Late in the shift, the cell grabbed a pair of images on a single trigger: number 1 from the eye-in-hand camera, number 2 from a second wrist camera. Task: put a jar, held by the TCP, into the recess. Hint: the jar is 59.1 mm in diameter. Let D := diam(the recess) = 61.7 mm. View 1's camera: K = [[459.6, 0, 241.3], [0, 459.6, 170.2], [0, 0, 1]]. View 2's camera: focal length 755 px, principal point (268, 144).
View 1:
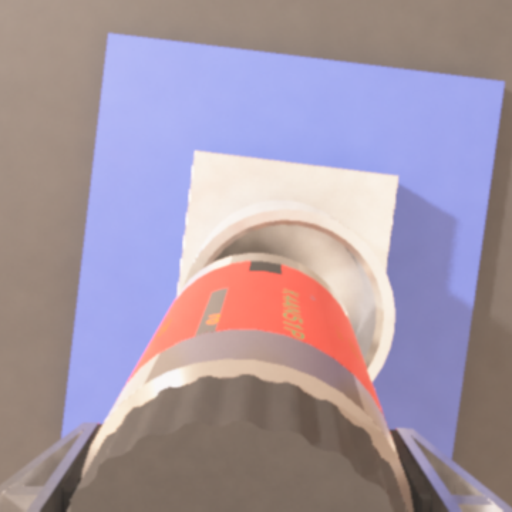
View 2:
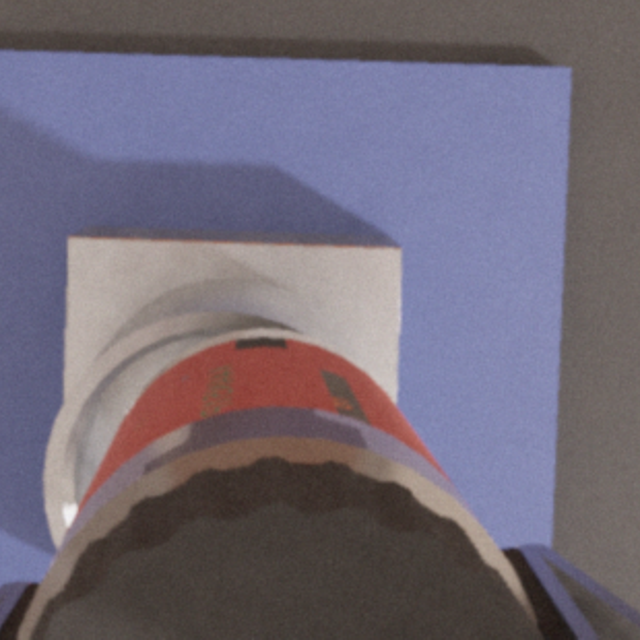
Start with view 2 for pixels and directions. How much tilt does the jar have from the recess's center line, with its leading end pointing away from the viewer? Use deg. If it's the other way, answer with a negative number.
5.1

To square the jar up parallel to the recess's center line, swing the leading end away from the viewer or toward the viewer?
Toward

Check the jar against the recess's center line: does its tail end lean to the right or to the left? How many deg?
2.6° right

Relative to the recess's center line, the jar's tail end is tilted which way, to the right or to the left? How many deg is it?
2.6° right

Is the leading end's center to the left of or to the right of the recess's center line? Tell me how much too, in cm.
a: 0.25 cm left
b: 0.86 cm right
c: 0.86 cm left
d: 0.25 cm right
b

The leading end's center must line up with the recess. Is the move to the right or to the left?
Left

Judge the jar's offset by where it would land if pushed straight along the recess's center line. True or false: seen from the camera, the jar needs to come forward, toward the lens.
False
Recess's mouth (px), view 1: (286, 316)
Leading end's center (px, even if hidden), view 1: (258, 342)
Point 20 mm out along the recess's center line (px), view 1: (291, 339)
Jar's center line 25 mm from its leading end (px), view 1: (253, 387)
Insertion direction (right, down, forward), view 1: [0.02, -0.03, 1.00]
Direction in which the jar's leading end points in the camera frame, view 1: [0.08, -0.10, 0.99]
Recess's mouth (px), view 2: (218, 485)
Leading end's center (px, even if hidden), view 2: (262, 480)
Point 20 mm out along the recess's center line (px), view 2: (209, 538)
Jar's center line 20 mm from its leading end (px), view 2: (266, 527)
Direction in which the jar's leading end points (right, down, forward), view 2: [-0.04, 0.06, 1.00]
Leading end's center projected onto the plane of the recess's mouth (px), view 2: (263, 458)
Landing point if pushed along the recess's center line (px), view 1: (257, 330)
